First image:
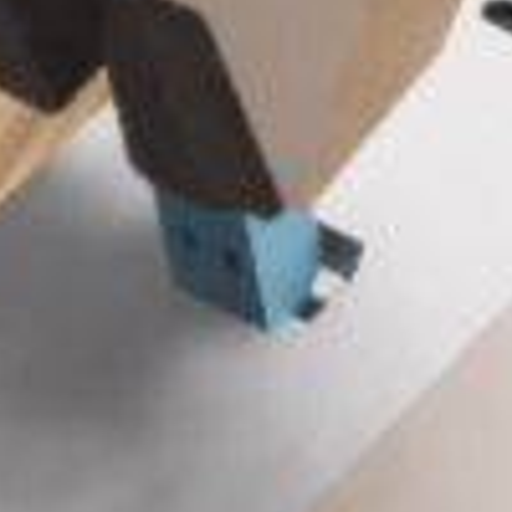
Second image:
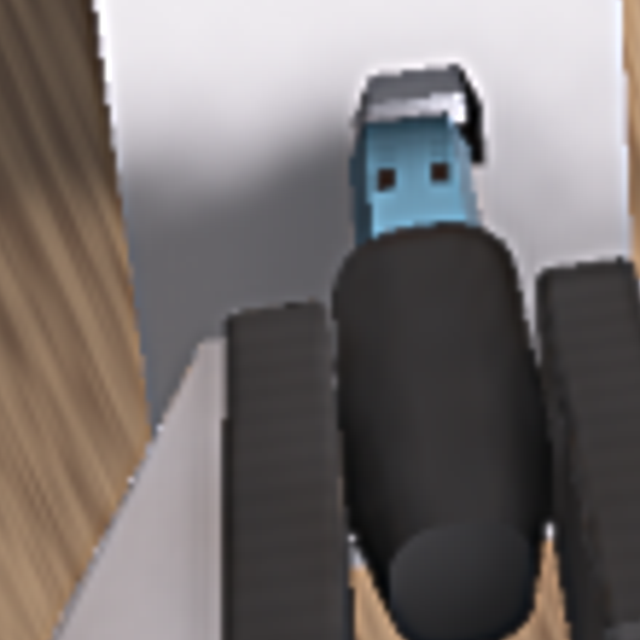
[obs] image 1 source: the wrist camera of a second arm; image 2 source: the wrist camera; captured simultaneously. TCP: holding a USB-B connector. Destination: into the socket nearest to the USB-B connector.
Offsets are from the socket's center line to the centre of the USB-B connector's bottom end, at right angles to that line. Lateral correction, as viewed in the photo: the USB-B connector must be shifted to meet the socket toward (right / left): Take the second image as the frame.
Right

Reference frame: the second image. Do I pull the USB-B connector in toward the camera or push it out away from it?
Pull it in toward the camera, 2.8 mm.
